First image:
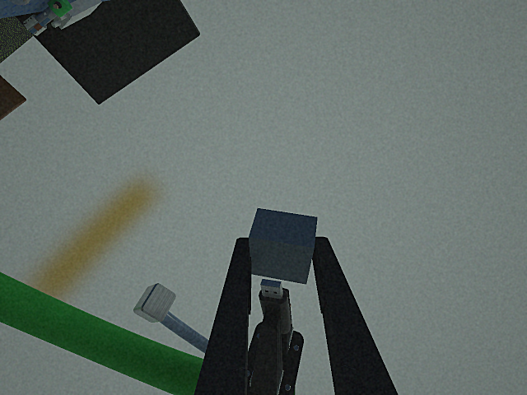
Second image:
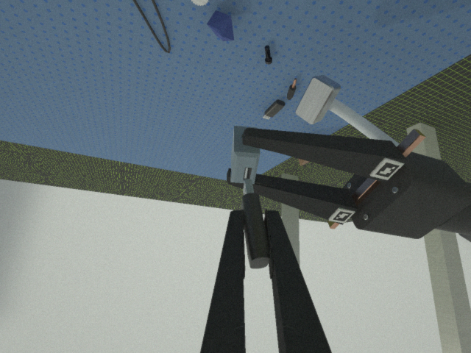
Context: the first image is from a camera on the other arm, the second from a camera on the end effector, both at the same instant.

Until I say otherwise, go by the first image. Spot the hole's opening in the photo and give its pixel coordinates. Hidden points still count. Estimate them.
[286, 271]

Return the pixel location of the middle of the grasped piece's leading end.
[270, 283]

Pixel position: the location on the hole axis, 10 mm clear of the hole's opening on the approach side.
[285, 280]

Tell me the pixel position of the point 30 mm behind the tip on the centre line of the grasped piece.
[275, 310]

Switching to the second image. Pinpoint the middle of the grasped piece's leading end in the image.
[247, 184]

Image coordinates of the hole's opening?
[247, 174]

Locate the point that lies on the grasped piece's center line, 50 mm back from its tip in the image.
[259, 263]

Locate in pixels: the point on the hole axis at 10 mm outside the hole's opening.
[247, 184]

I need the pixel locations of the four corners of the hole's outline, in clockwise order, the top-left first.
[245, 167], [252, 167], [249, 180], [242, 180]

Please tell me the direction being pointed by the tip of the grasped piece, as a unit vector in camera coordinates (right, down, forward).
[-0.10, -0.80, 0.60]

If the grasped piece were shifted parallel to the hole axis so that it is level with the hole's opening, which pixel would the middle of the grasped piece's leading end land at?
[246, 164]

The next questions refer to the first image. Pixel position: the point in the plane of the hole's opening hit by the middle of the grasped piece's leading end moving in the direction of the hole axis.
[271, 265]

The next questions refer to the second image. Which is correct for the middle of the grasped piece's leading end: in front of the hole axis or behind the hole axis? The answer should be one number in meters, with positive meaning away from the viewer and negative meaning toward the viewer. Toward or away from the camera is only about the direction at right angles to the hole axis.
-0.0087

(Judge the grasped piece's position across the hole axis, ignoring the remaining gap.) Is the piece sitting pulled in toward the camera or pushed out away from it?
Pulled in toward the camera, 8.7 mm.

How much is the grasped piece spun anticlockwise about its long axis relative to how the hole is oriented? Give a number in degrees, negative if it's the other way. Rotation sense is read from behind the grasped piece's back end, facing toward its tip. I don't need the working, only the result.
+2.7

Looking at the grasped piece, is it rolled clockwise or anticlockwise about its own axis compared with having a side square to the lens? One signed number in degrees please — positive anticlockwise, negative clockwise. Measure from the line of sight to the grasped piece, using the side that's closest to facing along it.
-10.5

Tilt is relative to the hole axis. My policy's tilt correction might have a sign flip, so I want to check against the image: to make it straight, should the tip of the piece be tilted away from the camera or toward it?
The tip should be tilted away from the camera.

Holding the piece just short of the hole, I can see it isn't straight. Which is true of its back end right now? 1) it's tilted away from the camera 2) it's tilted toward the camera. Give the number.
1

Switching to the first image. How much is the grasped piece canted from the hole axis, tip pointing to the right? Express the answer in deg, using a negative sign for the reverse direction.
-7.4

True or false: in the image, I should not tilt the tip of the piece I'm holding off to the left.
True
